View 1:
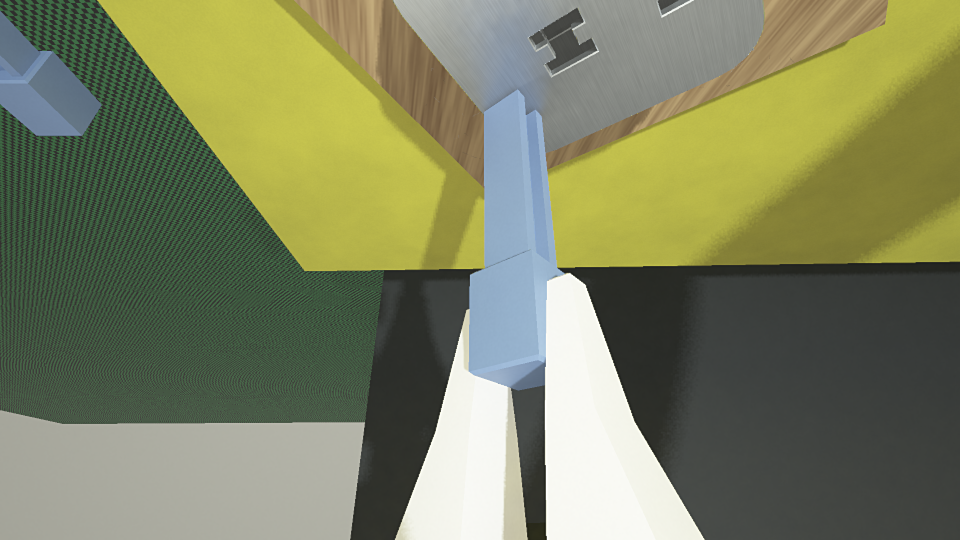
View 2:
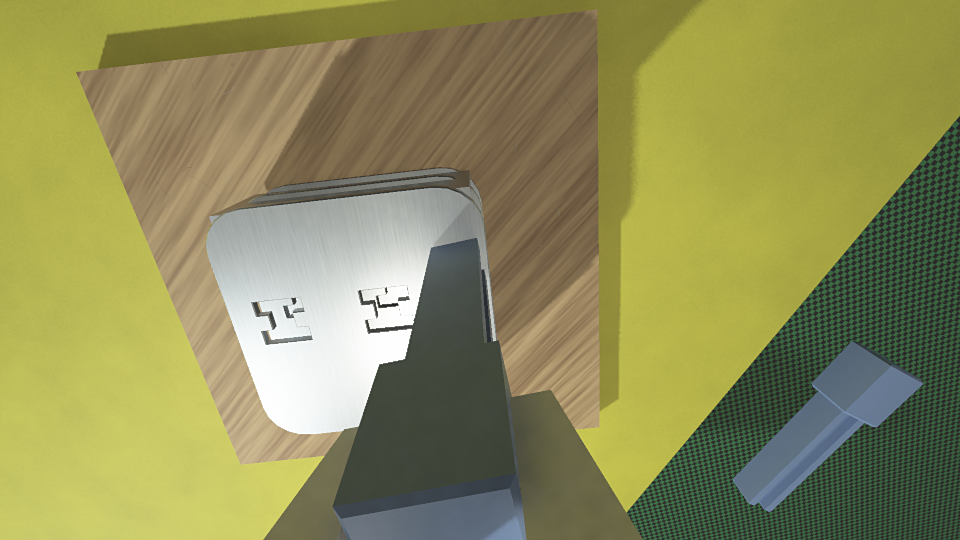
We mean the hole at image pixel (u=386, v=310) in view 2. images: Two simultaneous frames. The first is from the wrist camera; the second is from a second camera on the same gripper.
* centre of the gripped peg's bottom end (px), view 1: (512, 113)
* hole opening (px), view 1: (563, 44)
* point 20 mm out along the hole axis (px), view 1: (569, 84)
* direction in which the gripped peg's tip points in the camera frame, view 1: [0.00, -0.87, 0.50]
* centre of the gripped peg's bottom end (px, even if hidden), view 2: (459, 263)
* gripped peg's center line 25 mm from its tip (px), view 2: (457, 295)
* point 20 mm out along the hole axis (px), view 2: (375, 339)
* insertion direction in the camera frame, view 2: [-0.03, -0.38, 0.93]
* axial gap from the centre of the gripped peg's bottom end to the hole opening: 0.1 mm
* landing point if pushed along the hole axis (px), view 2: (459, 263)
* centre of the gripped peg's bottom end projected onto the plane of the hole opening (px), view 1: (512, 113)
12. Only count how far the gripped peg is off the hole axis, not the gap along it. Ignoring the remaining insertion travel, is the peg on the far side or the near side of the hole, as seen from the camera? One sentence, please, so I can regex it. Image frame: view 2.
It is on the near side.
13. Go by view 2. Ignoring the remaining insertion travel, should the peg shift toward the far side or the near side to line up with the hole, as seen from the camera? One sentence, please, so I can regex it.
It should shift toward the far side.
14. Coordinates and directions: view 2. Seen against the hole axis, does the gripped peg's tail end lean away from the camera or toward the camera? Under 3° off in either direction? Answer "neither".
neither
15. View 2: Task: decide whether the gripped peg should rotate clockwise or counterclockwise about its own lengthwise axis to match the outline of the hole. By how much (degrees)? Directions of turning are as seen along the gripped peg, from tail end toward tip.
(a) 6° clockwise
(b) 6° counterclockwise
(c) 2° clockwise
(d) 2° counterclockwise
a
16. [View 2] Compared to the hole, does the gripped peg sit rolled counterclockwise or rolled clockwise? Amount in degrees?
6° counterclockwise
